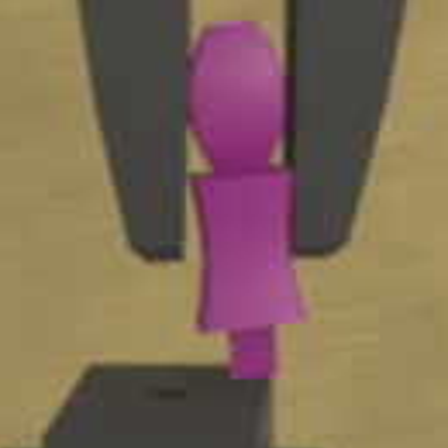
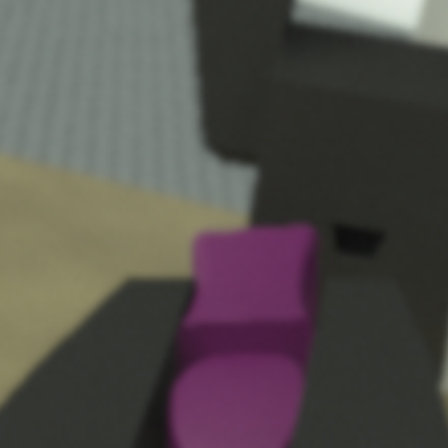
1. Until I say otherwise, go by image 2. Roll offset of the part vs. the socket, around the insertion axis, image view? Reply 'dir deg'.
ccw 9.4
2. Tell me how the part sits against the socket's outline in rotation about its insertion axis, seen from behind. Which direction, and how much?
Counterclockwise, 9.4 degrees
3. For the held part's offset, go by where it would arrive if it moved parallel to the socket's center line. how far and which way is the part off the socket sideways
9 mm left
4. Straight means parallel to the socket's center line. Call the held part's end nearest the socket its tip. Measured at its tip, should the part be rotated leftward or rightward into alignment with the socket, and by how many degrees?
Rightward, 5.2°
